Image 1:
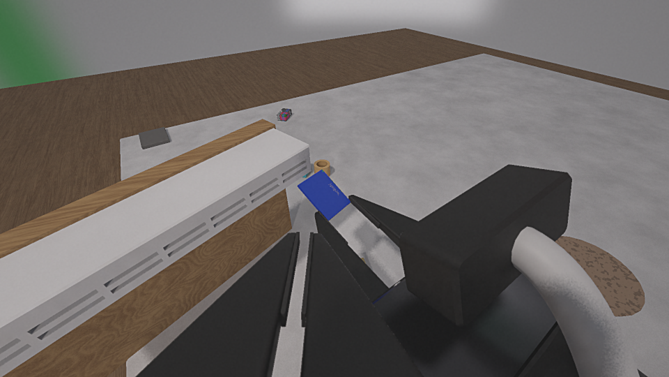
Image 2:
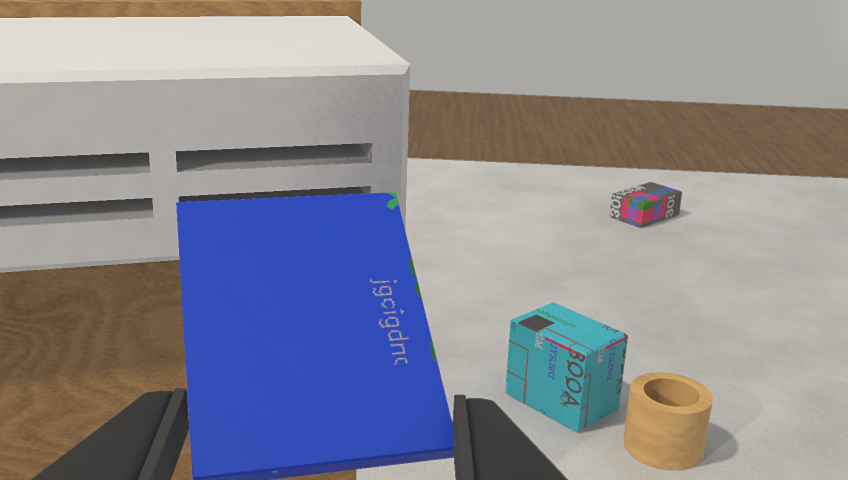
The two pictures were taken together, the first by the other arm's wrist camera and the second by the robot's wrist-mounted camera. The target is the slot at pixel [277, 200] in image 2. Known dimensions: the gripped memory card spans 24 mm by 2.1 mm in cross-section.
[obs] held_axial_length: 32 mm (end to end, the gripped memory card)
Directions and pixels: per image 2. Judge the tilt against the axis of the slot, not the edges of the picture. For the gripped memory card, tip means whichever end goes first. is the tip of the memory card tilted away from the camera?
no

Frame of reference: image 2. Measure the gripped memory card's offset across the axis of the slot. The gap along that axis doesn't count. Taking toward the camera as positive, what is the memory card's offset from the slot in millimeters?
5.5 mm

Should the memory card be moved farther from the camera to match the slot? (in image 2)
Yes

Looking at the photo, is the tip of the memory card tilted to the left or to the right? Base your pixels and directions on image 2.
To the right.
